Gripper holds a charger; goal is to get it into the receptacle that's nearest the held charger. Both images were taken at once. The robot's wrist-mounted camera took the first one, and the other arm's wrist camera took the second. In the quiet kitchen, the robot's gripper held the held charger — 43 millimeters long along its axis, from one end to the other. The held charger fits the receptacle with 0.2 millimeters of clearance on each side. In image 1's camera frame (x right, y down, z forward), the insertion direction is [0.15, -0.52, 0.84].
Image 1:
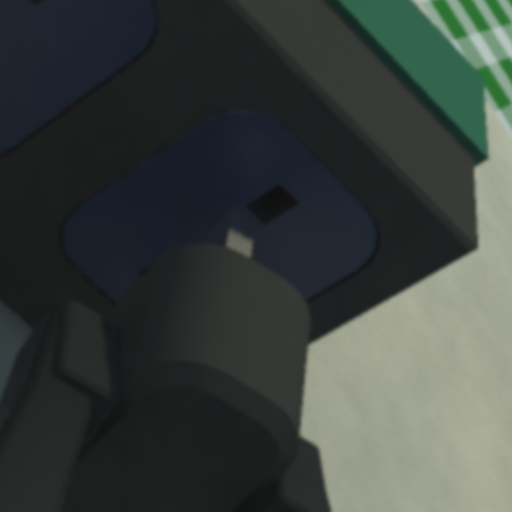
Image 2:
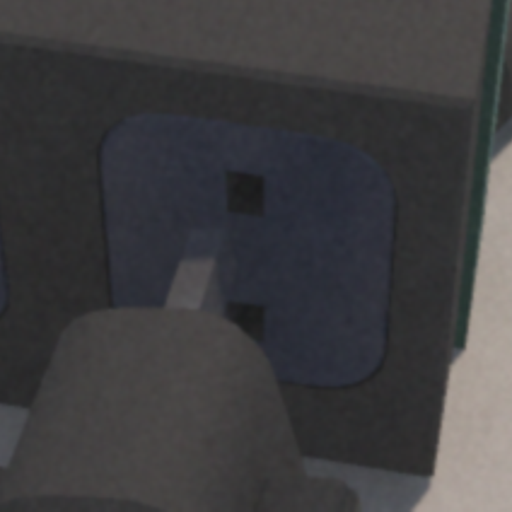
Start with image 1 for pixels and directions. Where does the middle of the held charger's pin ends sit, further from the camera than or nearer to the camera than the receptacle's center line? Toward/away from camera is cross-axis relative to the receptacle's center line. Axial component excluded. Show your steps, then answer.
Image 1: tip at (190, 270), receptacle at (216, 239)
Image 2: tip at (238, 310), receptacle at (245, 260)
Let g be the gap along the axis, d the offset away from image 1's camera, and s the offset to the right in image 1
s ≈ -3.0 mm
In image 1 it looks 5.1 mm out along the axis: 0.64 g + 0.77 d + 0.01 s = 5.1
In image 2 it looks 0.9 mm across the axis (right is positive): 0.77 d + 0.63 s = 0.9
Solving: g = 3.7 mm, d = 3.6 mm
So: further

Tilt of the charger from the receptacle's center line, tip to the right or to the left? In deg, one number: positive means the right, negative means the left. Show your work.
Tip at (190, 270)
30 mm back along its center line: (159, 418)
If it were straight, that would be at (159, 418)
The difference has a component of 0.0 px to the left
At about 7.62 px/mm, that's 0.0 / 7.62 = 0.0 mm
Its back end leans asin(0.0 / 30) = 0° that way
So: 0

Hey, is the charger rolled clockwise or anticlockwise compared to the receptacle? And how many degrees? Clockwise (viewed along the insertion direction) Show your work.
Across its tip, its midline runs from (178, 263) to (201, 276)
Matched to the receptacle, that would run from (180, 261) to (199, 278)
So it's rolled about 13° anticlockwise
So: anticlockwise, 13°
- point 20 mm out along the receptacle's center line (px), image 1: (199, 331)
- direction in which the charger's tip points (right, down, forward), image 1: [0.15, -0.52, 0.84]
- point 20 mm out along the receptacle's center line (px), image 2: (204, 398)
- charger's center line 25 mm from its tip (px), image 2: (183, 494)
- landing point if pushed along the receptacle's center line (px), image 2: (245, 286)
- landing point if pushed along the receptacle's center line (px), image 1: (193, 254)

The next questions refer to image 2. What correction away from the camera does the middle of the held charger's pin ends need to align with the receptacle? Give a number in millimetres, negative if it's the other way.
-4.6

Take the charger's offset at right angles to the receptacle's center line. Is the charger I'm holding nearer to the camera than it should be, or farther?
It's farther than it should be.
